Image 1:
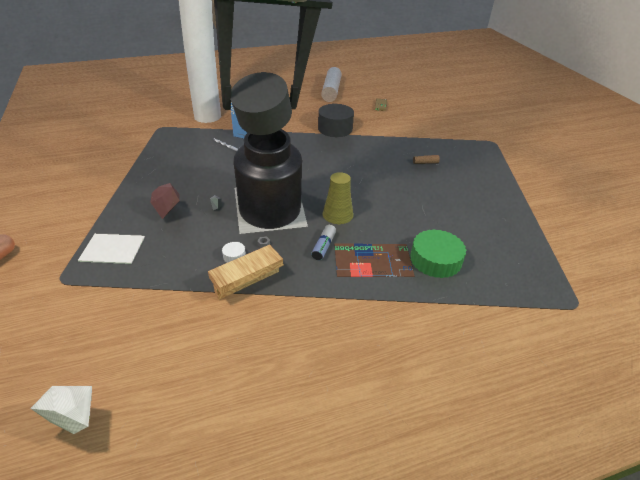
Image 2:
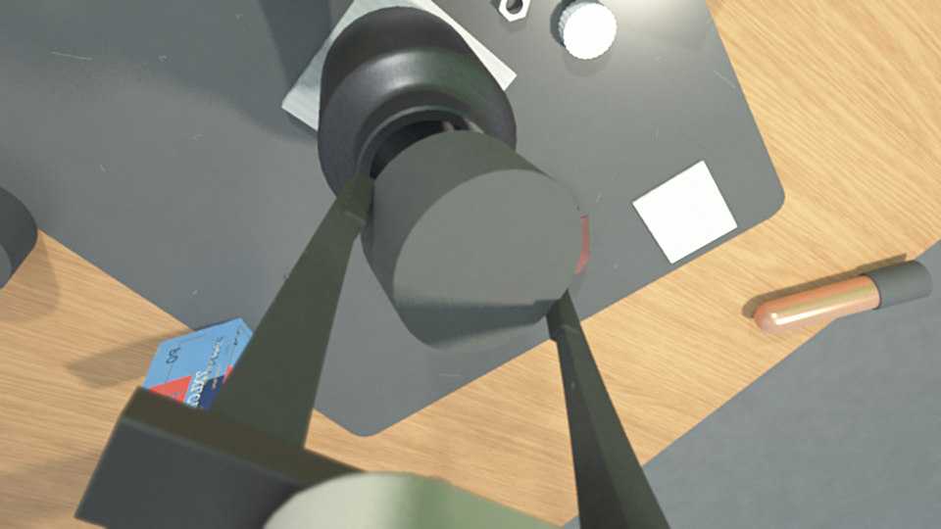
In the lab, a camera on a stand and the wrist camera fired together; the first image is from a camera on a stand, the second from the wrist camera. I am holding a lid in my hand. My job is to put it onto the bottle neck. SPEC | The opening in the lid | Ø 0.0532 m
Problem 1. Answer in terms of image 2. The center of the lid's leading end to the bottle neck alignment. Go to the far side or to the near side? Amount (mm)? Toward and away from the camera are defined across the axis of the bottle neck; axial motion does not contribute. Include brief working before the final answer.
Image 2: leading end at [449, 219], bottle neck at [429, 177]
Image 1: leading end at [264, 114], bottle neck at [267, 138]
Let g be the gap along the axis, d the offset away from image 2's camera, and s the offset to the right in image 2
s ≈ 2.0 mm
In image 2 it looks 14.2 mm out along the axis: 0.43 g + 0.9 d - 0.01 s = 14.2
In image 1 it looks 24.8 mm out along the axis: 0.81 g + 0.29 d - 0.51 s = 24.8
Solving: g = 31.6 mm, d = 0.7 mm
Answer: 0.7 mm to the near side
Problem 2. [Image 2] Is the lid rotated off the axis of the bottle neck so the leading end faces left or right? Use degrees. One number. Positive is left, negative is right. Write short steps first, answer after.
Leading end at [449, 219]
30 mm back along its center line: [491, 266]
If it were straight, that would be at [466, 270]
The difference has a component of 25.2 px right
At about 3.61 px/mm, that's 25.2 / 3.61 = 7.0 mm
Its tail end leans asin(7.0 / 30) = 13° that way, so its leading end points left
Answer: +13
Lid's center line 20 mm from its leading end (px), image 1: [260, 100]
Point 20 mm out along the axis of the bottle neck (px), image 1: [266, 123]
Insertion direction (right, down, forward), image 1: [-0.05, 0.67, 0.74]
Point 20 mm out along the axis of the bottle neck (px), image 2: [437, 203]
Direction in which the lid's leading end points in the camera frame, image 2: [-0.42, -0.49, 0.76]
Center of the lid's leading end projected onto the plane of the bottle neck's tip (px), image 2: [435, 177]
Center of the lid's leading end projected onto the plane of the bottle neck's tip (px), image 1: [265, 139]
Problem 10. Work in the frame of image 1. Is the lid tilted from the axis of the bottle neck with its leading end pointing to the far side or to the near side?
Far side
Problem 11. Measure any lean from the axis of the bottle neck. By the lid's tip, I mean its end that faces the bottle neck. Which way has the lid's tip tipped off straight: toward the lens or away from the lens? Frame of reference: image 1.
Away from the lens, by 10°.
